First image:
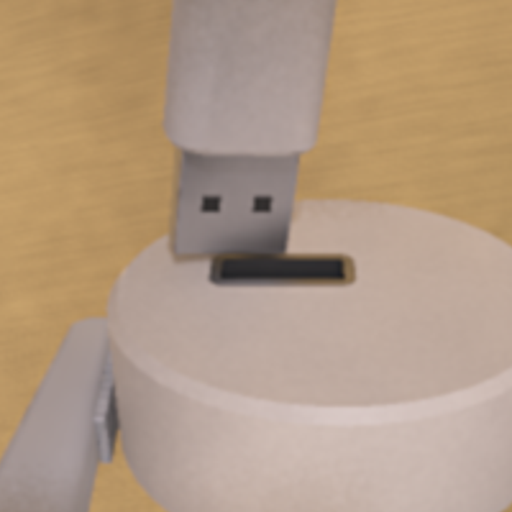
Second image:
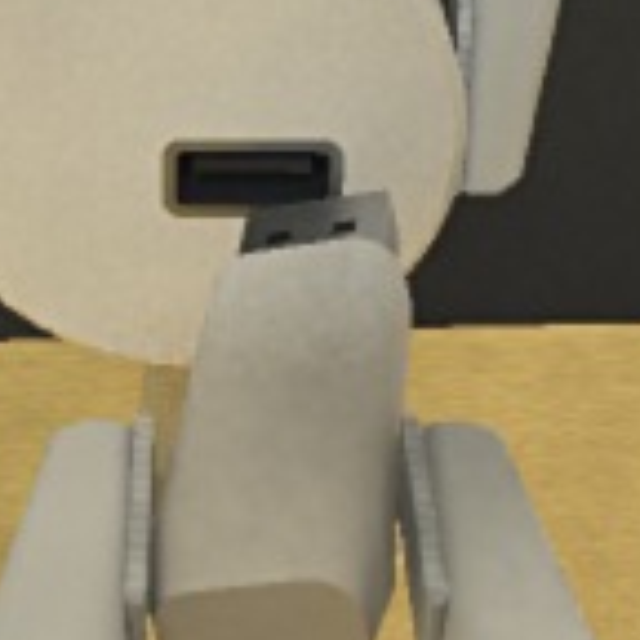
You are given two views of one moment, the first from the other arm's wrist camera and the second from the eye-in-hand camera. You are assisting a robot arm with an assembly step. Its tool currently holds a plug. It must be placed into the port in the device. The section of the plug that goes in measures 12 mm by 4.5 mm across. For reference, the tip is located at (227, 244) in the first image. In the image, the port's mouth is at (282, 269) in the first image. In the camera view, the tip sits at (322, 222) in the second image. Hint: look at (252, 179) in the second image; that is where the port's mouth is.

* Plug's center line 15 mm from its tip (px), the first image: (241, 109)
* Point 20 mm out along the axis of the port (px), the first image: (281, 80)
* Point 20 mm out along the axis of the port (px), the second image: (257, 312)
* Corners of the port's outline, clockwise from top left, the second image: (175, 151), (330, 152), (328, 206), (175, 205)
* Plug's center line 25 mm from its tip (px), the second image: (297, 393)
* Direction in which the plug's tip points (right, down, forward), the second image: [0.12, -0.59, 0.80]
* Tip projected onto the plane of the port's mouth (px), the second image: (322, 214)
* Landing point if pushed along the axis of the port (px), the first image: (227, 255)

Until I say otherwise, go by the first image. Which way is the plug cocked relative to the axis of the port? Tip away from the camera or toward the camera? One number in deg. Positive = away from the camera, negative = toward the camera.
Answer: 1

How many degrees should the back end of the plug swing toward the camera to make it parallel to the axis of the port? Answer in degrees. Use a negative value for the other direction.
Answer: -1

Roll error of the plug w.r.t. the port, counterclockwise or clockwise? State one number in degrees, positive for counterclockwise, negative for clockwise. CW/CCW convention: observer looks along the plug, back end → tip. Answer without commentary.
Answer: 14

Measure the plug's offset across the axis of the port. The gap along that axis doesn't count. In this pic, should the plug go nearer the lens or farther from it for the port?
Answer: Nearer

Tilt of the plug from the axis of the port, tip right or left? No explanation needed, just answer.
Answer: Left

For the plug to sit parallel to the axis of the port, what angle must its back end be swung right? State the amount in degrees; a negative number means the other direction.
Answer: -7

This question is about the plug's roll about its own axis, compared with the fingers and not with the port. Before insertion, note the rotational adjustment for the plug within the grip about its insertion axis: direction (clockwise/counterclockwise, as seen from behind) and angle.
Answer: Clockwise, 14°

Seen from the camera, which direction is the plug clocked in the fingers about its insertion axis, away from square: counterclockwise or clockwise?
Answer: counterclockwise

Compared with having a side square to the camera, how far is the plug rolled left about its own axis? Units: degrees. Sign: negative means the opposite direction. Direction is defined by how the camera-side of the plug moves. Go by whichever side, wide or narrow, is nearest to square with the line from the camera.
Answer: -14
